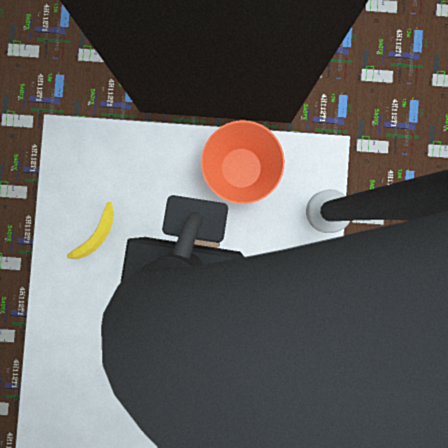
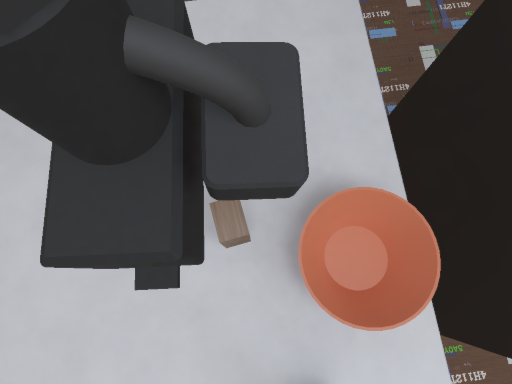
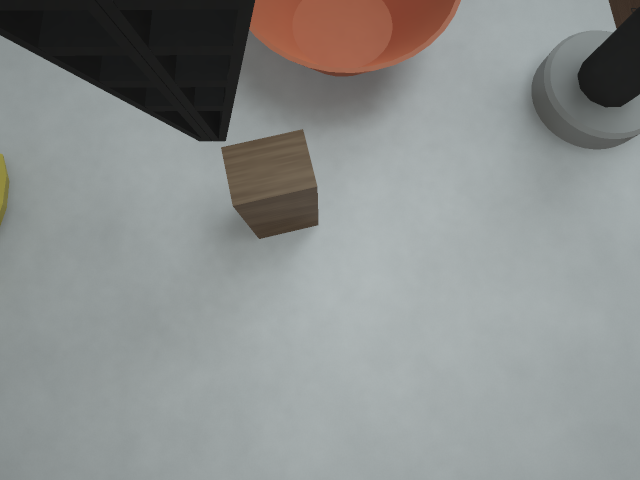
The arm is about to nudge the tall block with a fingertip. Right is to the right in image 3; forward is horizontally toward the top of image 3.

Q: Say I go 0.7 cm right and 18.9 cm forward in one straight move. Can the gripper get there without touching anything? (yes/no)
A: yes
